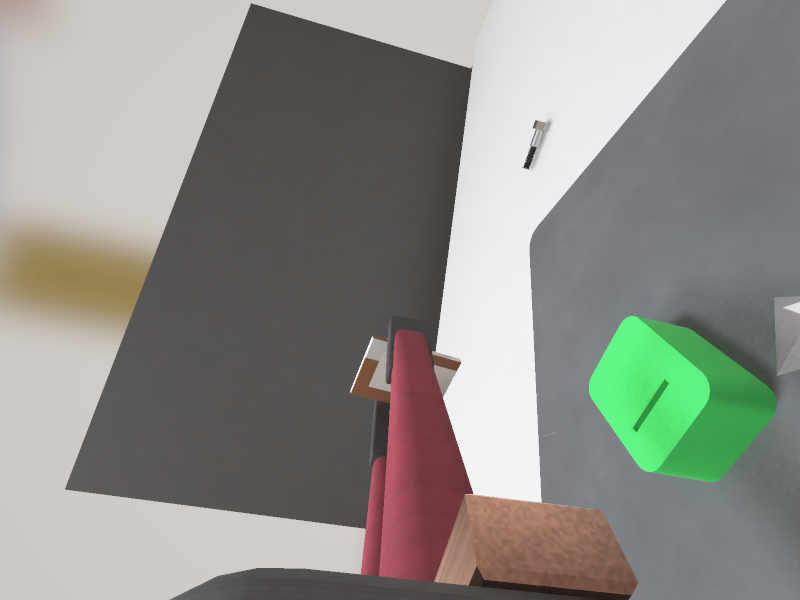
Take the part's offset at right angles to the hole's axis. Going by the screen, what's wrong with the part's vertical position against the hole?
It's low

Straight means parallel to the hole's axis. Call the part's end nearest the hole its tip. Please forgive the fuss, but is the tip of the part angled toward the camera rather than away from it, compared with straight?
No

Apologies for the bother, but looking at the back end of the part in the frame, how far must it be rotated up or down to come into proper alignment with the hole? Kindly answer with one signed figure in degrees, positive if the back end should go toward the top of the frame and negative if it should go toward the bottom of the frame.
-3.9°

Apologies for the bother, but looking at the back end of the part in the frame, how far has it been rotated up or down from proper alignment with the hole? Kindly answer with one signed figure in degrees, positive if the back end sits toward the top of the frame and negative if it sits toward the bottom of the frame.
+3.9°
